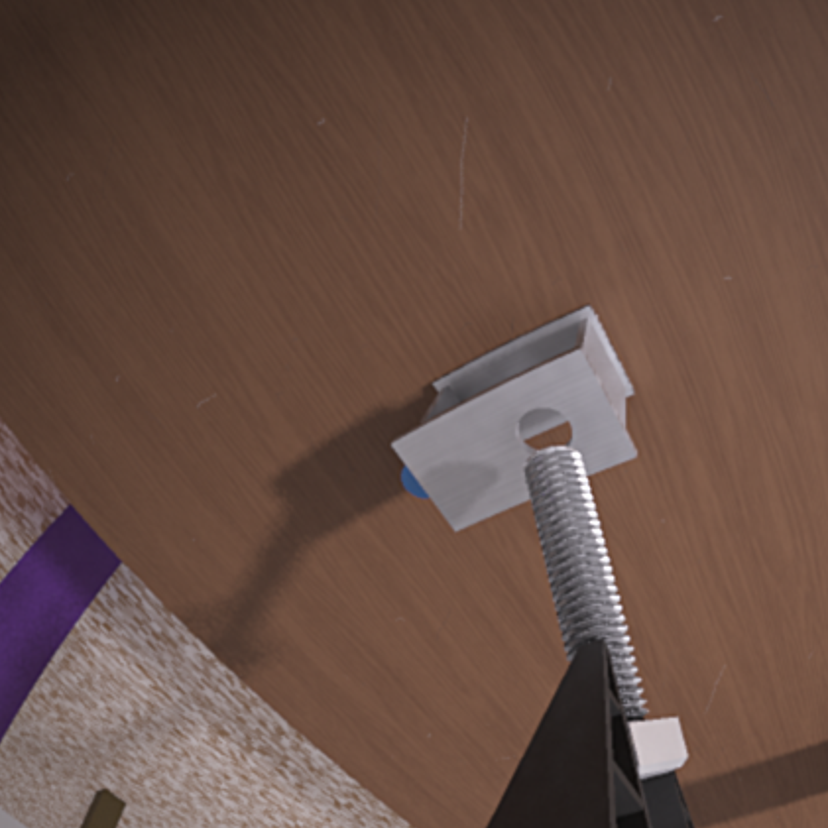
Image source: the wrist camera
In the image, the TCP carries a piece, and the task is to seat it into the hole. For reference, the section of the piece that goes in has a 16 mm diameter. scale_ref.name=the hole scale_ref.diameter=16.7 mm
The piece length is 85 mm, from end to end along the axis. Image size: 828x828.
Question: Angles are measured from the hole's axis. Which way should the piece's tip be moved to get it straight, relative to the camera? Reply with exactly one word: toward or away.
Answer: away
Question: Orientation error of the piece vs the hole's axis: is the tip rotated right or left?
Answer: Left
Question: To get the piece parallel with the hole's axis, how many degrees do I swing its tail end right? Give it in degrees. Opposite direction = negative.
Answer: -21
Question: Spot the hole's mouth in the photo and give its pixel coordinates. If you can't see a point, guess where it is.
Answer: (544, 433)
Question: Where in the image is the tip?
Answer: (552, 462)
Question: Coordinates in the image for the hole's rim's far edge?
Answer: (538, 457)
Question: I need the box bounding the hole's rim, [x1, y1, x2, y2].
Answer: [516, 407, 572, 457]
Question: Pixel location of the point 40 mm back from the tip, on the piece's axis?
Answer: (585, 597)
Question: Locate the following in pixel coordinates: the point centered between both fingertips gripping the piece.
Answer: (624, 696)
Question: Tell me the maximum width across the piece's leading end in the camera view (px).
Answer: 54 px
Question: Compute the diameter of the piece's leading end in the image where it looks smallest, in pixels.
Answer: 29 px
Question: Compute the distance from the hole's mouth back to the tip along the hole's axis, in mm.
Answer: 19 mm
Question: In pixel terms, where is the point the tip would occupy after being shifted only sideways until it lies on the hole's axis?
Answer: (536, 463)
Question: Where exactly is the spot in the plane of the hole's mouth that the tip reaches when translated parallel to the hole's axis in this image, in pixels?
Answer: (558, 432)
